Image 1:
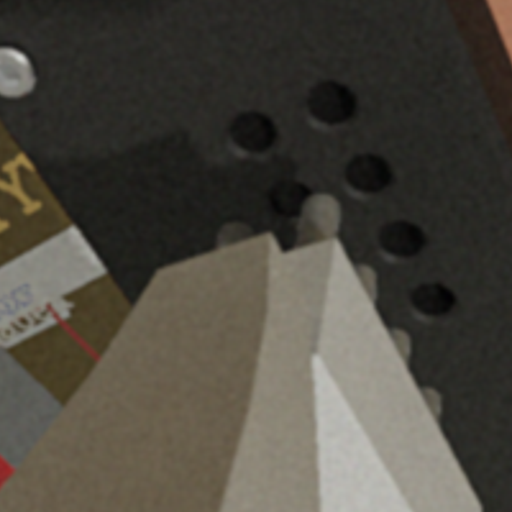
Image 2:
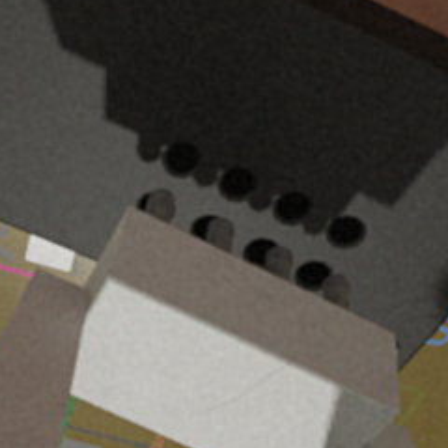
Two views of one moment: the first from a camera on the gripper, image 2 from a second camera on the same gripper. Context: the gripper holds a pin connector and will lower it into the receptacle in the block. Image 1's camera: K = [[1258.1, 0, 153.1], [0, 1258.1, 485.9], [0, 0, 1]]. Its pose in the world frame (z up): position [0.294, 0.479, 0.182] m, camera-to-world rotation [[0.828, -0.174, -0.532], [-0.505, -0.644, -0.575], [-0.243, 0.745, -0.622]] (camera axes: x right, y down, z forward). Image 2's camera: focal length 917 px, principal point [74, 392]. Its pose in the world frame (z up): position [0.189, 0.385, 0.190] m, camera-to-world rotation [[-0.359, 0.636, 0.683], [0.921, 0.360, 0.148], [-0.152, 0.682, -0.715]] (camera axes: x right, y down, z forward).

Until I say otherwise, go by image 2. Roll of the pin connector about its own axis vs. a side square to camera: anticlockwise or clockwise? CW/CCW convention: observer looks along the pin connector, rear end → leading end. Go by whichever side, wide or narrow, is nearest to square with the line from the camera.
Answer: clockwise
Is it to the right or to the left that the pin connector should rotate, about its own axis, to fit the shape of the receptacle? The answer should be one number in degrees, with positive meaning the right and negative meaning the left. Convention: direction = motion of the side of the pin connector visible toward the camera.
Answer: -1.7
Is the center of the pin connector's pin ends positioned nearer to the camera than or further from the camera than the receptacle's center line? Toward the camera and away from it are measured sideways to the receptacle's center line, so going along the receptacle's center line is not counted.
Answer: nearer
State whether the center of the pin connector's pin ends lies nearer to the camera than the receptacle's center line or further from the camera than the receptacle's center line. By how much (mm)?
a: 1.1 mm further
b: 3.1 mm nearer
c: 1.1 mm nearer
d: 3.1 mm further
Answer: c
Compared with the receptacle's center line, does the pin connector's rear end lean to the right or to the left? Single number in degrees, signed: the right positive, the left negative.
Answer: -2.9
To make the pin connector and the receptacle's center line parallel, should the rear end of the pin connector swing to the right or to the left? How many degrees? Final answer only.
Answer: right, 2.9°
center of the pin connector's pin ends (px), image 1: [334, 321]
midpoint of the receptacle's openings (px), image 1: [345, 222]
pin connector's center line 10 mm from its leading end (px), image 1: [322, 400]
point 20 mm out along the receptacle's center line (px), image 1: [311, 365]
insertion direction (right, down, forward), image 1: [0.24, -0.74, 0.62]
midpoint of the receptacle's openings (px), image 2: [250, 220]
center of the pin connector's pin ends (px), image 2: [233, 266]
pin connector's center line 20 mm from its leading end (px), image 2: [219, 375]
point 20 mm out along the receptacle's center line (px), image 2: [247, 313]
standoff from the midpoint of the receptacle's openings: 12.0 mm
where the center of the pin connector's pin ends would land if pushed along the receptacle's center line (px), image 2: [236, 213]
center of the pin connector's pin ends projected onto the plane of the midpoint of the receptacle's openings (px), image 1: [353, 239]
